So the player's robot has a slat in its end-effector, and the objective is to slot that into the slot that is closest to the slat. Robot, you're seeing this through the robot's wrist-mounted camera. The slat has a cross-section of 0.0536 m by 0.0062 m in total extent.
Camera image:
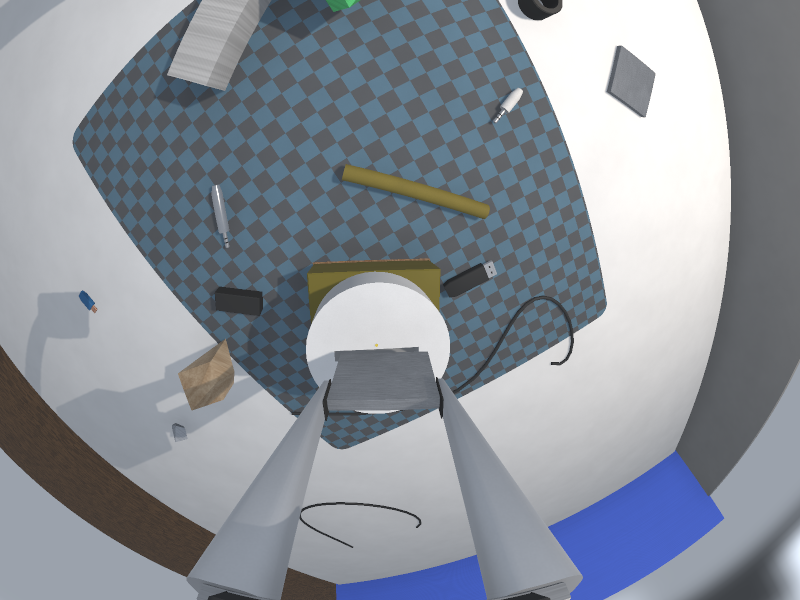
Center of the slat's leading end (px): (384, 356)
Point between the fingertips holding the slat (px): (383, 387)
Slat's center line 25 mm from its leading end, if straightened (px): (387, 376)
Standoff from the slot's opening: 11.0 mm
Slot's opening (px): (376, 354)
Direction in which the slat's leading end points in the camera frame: [-0.03, -0.28, 0.96]
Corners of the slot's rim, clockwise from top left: (334, 351), (418, 346), (418, 357), (335, 361)
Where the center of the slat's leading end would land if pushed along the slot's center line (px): (382, 349)
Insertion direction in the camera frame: [-0.12, -0.27, 0.95]
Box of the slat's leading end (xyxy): [340, 351, 427, 361]
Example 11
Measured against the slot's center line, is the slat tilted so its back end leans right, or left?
Left
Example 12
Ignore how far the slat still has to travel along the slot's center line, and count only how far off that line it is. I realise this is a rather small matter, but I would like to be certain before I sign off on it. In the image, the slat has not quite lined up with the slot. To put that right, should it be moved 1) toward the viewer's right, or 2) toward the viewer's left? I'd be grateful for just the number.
2
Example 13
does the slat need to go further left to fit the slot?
yes
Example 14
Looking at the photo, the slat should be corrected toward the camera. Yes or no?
No
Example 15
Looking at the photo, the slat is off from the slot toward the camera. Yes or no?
Yes
